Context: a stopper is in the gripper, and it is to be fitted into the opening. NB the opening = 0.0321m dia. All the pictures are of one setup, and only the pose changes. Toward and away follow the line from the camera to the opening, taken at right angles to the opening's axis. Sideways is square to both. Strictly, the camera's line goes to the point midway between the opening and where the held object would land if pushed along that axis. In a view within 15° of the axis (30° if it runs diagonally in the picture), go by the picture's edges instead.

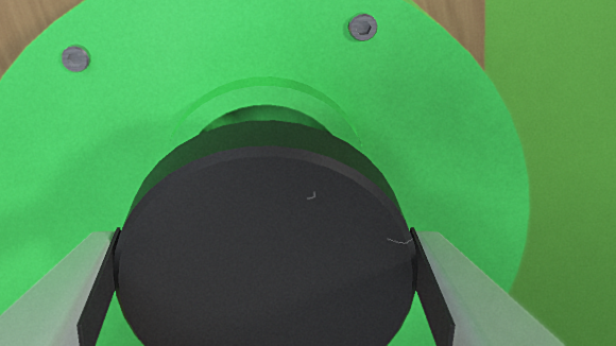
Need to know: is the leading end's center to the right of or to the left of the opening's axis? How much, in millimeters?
0.0 mm

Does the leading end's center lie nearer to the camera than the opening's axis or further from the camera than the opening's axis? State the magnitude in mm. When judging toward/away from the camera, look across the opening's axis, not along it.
0.0 mm

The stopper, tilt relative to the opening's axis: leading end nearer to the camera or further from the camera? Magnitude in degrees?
0°

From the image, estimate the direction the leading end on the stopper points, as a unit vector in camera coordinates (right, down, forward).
[0.00, -0.30, 0.95]

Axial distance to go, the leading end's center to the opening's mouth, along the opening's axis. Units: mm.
1.6 mm

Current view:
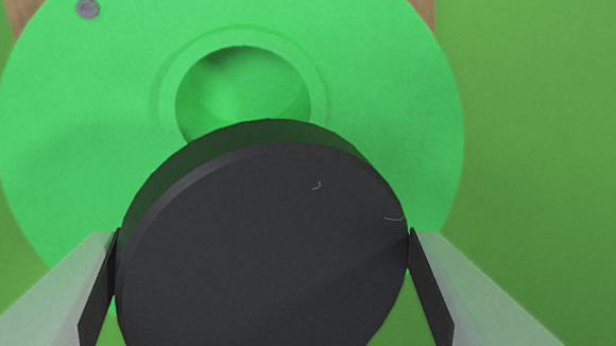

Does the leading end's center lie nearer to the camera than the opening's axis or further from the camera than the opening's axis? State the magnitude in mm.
4.0 mm further

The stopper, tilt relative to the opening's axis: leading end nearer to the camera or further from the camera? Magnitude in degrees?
3° further

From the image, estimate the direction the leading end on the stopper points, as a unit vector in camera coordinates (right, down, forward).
[-0.24, -0.26, 0.93]

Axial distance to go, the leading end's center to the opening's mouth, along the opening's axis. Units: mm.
26.9 mm

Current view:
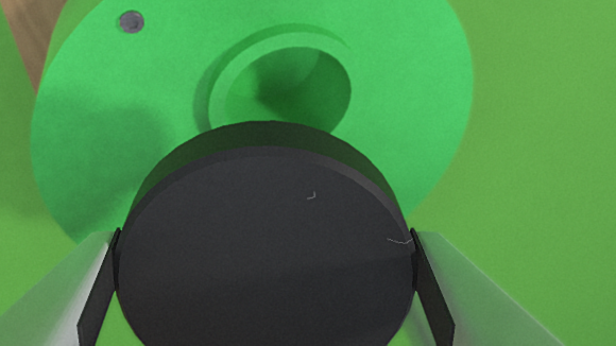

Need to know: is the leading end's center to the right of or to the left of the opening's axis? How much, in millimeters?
11.0 mm left

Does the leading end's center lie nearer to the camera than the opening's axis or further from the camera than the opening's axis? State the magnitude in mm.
7.5 mm nearer

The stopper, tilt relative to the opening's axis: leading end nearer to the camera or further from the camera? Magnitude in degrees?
15° further

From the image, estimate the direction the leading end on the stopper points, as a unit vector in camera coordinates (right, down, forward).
[0.00, -0.30, 0.95]

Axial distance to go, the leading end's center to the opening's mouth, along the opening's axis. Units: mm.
29.4 mm

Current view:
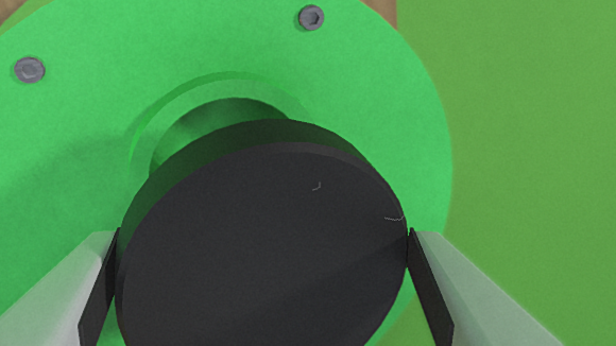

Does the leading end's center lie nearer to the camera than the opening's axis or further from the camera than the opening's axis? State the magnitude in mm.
0.2 mm nearer

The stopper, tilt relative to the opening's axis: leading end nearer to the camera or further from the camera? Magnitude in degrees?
0°

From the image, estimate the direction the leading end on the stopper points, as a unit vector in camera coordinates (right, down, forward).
[-0.25, -0.27, 0.93]

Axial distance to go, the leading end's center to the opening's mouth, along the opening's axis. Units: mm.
6.9 mm

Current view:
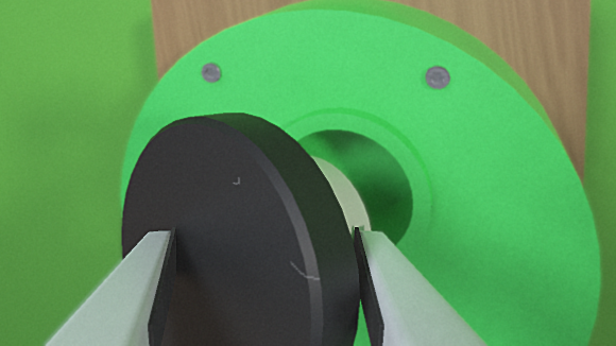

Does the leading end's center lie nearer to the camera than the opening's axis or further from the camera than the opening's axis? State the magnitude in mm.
6.3 mm nearer

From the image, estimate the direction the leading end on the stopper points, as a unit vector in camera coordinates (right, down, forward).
[0.69, 0.01, 0.72]

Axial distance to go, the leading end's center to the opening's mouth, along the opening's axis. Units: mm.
27.0 mm

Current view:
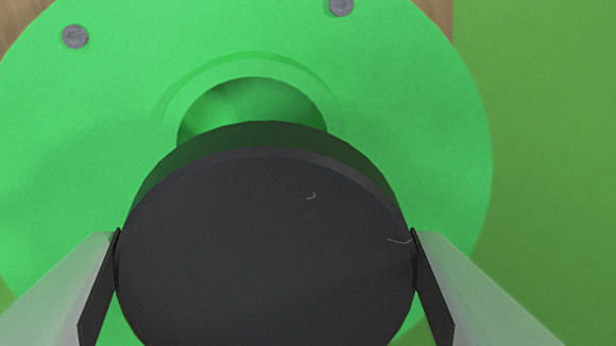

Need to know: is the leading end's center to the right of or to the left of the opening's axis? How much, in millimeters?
1.9 mm right

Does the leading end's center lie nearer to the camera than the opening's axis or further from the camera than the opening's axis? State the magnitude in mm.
1.6 mm further

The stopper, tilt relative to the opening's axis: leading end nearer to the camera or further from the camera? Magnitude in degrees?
1° further

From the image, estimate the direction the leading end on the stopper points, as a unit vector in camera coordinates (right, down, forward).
[0.00, -0.30, 0.95]

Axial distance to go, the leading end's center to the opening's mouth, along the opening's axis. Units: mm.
11.8 mm

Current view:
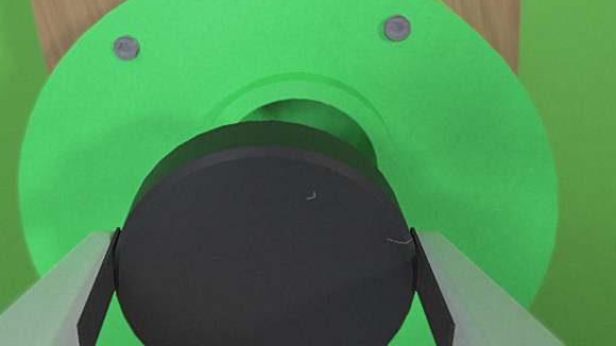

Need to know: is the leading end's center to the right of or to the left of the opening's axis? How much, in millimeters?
6.2 mm left

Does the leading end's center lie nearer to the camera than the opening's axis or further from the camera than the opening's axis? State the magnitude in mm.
0.6 mm nearer

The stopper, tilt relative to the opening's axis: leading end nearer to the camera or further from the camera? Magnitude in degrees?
1° nearer

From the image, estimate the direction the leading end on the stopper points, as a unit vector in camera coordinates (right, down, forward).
[0.00, -0.30, 0.95]

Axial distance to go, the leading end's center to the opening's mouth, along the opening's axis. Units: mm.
7.2 mm

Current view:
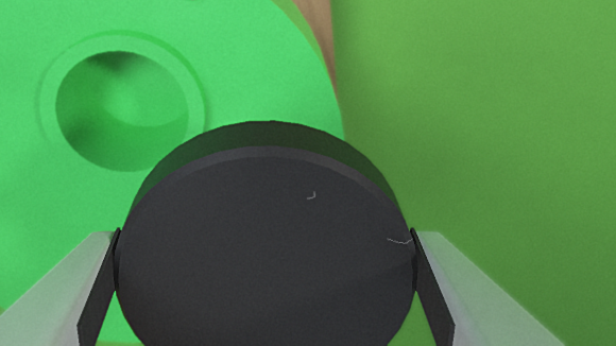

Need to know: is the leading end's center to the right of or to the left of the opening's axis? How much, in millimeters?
33.2 mm right

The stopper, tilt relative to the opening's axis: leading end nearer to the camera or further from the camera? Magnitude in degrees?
0°

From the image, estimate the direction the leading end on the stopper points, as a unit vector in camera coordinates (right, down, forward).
[0.00, -0.30, 0.95]

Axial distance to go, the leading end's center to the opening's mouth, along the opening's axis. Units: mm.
29.0 mm
